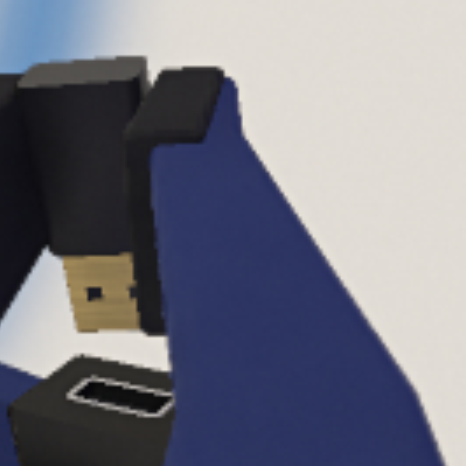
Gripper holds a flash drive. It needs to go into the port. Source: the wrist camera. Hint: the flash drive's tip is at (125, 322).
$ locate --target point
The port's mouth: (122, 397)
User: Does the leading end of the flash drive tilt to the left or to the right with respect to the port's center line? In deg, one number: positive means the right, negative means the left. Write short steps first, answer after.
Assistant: Leading end at (125, 322)
30 mm back along its center line: (87, 101)
If it were straight, that would be at (106, 92)
The difference has a component of 19.4 px to the left
At about 8.49 px/mm, that's 19.4 / 8.49 = 2.3 mm
Its tail end leans asin(2.3 / 30) = 4° that way, so its leading end points to the right
Answer: 4

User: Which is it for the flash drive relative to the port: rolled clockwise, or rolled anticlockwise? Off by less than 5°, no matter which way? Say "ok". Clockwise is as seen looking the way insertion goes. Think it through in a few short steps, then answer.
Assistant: Across its leading end, its midline runs from (79, 324) to (172, 320)
Matched to the port, that would run from (86, 315) to (167, 329)
So it's rolled about 21° anticlockwise
Answer: anticlockwise

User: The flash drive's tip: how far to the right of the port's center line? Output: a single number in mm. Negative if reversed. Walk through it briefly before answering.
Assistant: Leading end at (125, 322), port at (122, 397)
Gap along the axis ≈ 9.6 mm
Pushed straight in, it lands at (132, 388)
Its miss has a component of 10.9 px to the right
Scale that way ≈ 7.79 px/mm
Offset = 10.9 / 7.79 = 1.4 mm
Answer: 1.4

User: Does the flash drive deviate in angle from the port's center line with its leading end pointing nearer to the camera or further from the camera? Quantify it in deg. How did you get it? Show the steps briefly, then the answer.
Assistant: If it were straight, the flash drive would be seen about 65° from end-on
It's seen about 59° from end-on
Its tail end leans 65 - 59 = 6° nearer to the camera, so its leading end points further from the camera
Answer: 6° further

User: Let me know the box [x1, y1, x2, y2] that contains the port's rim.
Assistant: [71, 379, 174, 415]

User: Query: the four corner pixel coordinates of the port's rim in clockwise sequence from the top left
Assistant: (71, 396), (91, 379), (174, 397), (155, 415)

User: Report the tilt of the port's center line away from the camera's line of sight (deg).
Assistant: 61

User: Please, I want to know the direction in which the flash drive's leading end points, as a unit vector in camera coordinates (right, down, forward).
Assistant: [0.10, 0.97, 0.23]
